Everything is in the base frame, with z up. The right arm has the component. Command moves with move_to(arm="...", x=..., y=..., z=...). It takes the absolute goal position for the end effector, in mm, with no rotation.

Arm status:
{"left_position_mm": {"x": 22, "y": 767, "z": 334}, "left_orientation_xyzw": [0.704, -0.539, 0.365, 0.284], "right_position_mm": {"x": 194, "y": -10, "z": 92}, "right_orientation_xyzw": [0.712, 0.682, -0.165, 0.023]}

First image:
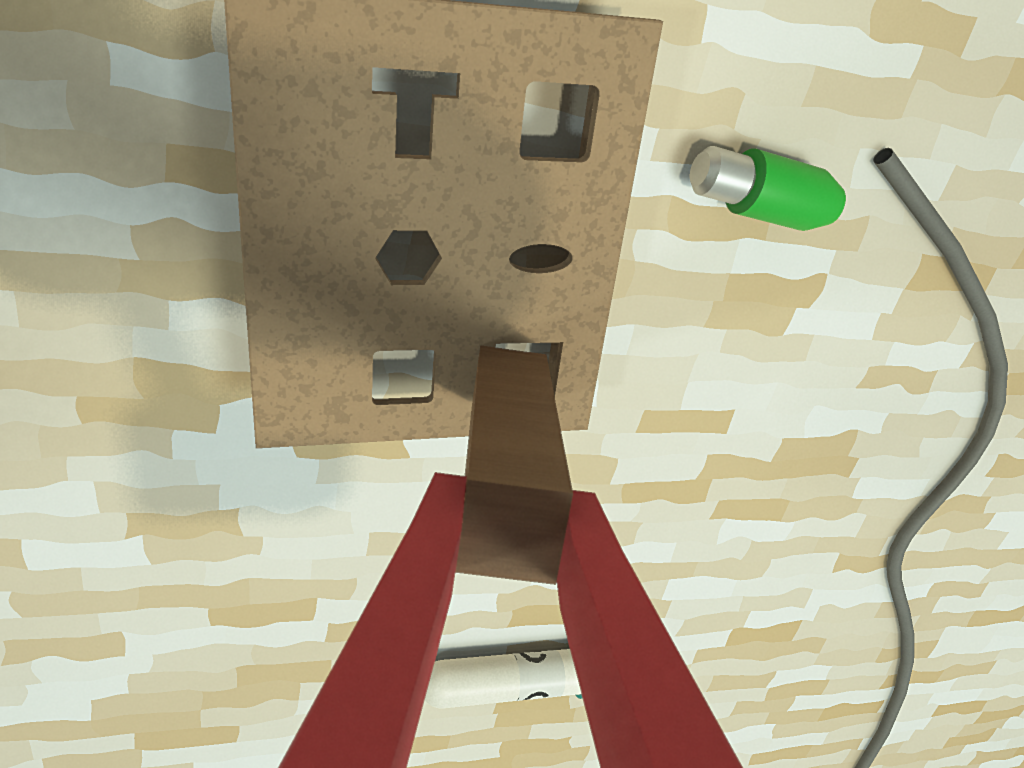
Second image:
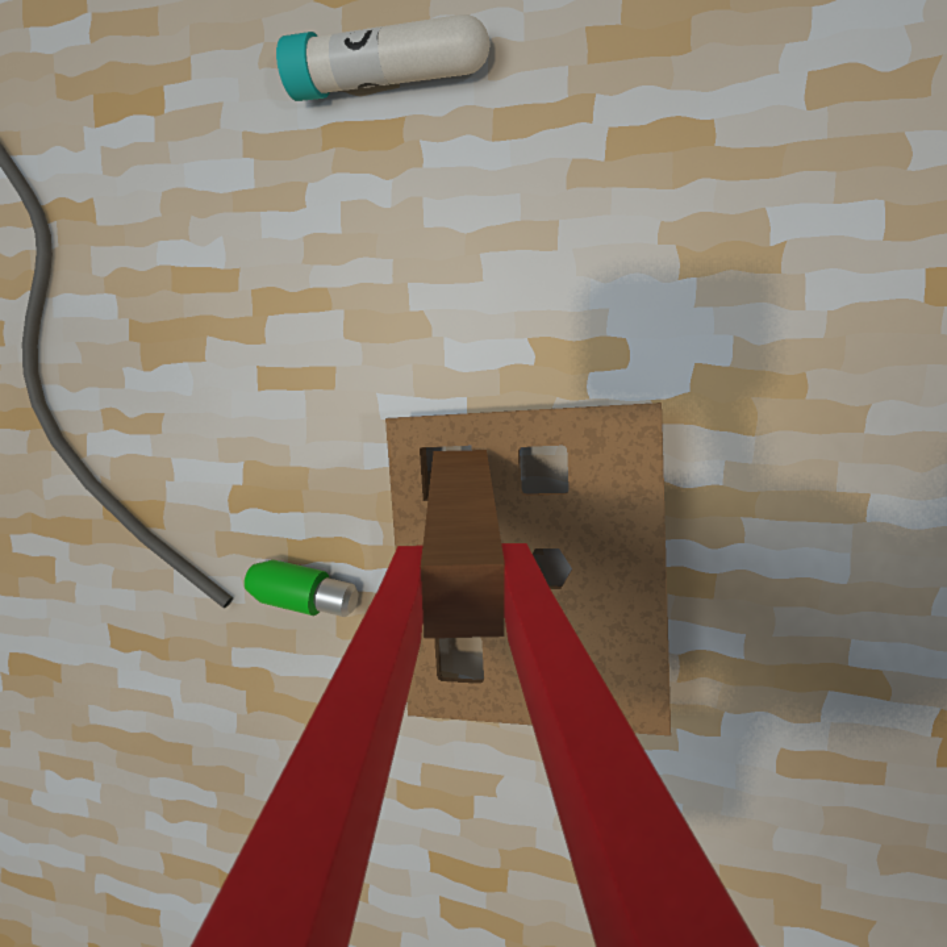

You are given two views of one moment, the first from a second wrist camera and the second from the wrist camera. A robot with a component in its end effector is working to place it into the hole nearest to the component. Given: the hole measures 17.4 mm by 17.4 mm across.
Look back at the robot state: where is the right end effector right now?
{"x": 194, "y": -10, "z": 92}
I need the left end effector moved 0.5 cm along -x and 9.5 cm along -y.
move_to(arm="left", x=17, y=672, z=334)
